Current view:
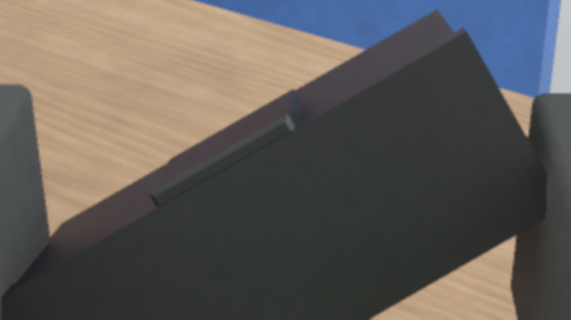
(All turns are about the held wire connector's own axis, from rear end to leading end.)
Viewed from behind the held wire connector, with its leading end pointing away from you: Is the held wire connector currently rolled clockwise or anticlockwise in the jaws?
anticlockwise

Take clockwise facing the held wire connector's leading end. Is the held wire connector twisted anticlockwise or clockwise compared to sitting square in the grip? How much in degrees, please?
31° clockwise

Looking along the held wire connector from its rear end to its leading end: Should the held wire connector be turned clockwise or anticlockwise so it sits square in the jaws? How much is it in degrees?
31° clockwise

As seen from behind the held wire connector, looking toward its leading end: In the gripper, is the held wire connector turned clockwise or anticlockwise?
anticlockwise
